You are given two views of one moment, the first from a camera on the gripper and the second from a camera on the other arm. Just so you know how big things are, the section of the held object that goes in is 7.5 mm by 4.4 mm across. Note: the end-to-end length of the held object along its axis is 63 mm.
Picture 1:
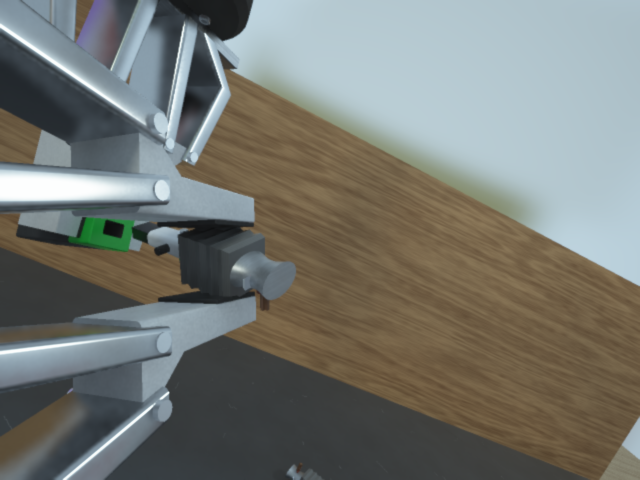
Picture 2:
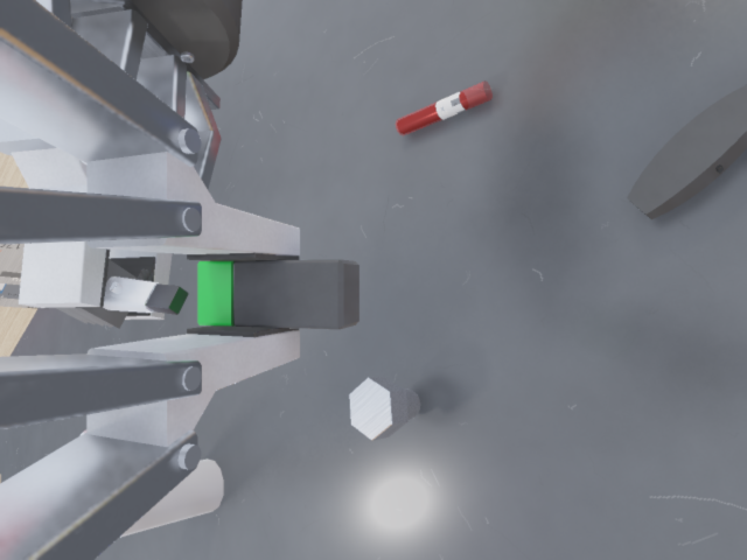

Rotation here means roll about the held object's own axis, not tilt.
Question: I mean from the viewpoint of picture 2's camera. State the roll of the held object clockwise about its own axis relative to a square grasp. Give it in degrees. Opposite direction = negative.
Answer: 17.7
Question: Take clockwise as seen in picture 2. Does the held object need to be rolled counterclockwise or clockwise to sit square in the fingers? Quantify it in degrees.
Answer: 17.7° counterclockwise
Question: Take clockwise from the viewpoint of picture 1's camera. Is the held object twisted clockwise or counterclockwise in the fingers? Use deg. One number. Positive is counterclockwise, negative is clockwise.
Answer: 17.7
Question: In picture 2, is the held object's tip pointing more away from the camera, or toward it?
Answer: Toward
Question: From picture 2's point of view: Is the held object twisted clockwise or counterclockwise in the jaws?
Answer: Clockwise
